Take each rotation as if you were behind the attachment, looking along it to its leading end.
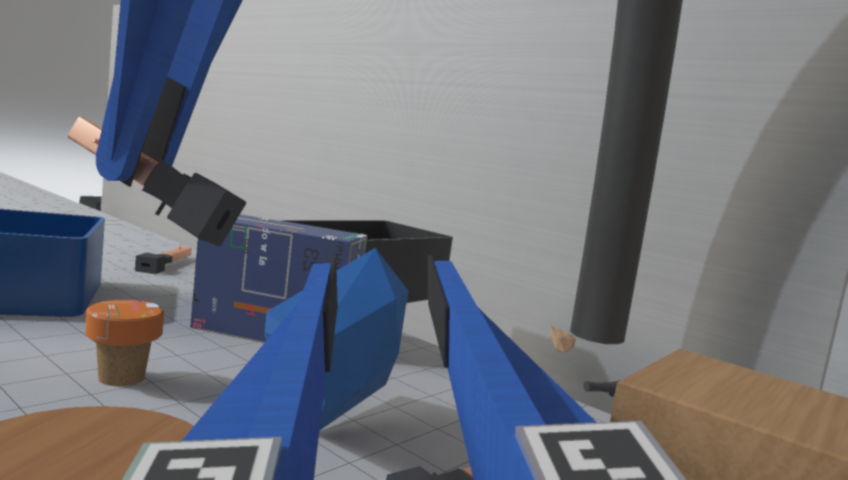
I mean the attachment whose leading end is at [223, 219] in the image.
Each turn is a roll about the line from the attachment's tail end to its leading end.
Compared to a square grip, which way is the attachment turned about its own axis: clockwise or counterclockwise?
Counterclockwise
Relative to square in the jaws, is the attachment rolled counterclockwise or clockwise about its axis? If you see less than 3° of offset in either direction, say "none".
Counterclockwise
